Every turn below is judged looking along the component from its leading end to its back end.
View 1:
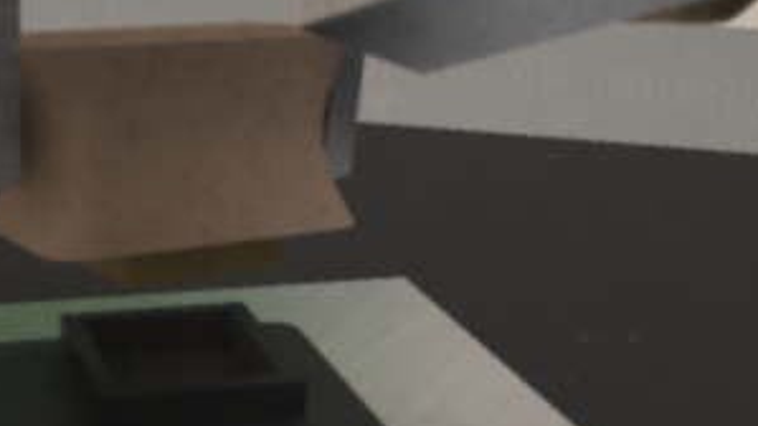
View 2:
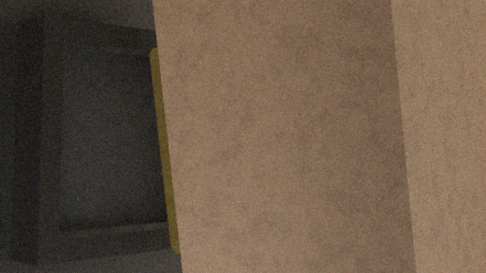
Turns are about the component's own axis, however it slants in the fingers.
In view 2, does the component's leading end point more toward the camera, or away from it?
away
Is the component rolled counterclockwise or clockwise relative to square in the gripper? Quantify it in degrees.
clockwise, 10°
